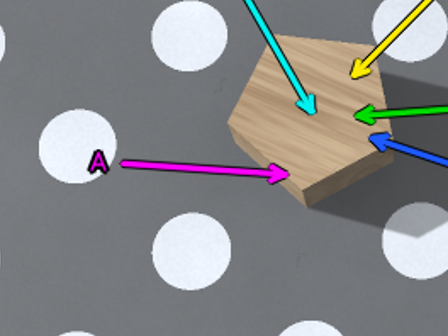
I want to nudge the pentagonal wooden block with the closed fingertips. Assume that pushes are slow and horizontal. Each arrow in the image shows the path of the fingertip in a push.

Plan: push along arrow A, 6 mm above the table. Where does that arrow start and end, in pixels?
From [123, 163] to [284, 174]

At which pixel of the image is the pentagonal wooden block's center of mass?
[316, 117]

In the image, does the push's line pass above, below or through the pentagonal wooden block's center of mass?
Below it

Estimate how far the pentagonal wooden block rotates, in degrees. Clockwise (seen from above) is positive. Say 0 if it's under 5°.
-15
